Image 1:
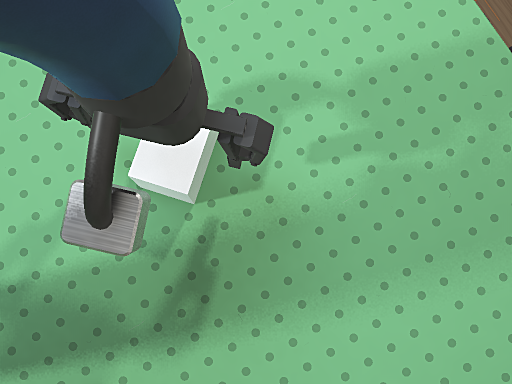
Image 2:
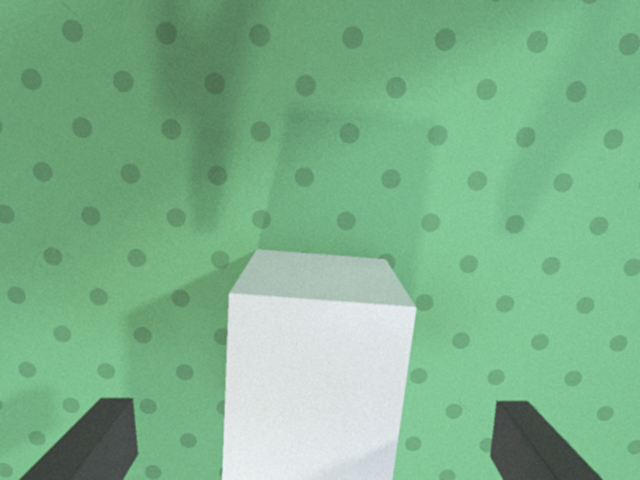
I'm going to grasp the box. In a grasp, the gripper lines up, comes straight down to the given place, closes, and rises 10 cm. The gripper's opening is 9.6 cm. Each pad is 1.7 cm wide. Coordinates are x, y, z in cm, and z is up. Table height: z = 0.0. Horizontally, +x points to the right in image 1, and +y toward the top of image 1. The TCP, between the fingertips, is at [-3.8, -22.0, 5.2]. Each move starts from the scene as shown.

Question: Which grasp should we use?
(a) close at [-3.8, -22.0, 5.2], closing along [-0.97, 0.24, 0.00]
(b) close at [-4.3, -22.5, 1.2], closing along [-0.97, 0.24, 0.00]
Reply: (b)

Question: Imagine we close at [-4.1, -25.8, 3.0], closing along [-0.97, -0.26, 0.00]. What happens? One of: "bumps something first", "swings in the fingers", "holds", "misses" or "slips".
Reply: slips

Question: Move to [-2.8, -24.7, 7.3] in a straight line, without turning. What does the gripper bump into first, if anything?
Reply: Nothing

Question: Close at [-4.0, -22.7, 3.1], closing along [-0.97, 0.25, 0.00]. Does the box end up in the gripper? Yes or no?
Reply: Yes

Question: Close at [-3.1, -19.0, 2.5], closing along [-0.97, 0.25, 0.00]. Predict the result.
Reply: It's held firmly, and lifts cleanly.

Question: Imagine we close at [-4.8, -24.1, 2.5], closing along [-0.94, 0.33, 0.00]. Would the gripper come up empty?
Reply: No

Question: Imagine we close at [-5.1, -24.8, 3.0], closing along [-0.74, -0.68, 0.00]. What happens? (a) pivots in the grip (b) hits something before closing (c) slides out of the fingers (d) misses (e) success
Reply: b
